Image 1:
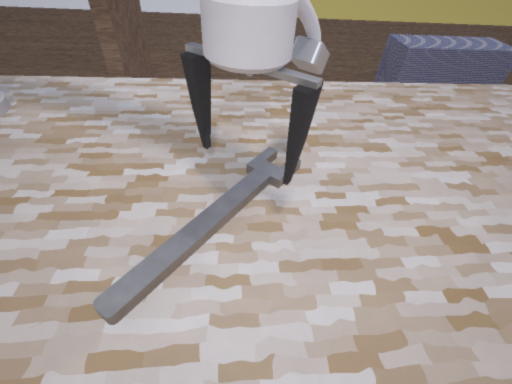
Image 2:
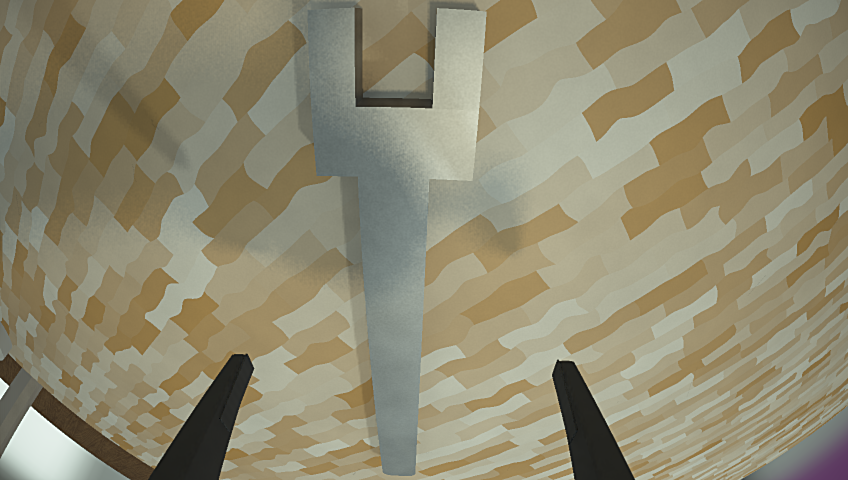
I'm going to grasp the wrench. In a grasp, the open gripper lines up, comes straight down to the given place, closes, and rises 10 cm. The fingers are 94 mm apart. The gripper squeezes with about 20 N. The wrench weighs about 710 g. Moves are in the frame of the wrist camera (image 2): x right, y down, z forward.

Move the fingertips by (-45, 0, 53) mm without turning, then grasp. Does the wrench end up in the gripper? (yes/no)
no

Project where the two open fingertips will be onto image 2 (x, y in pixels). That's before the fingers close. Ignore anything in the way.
(213, 321) and (410, 331)
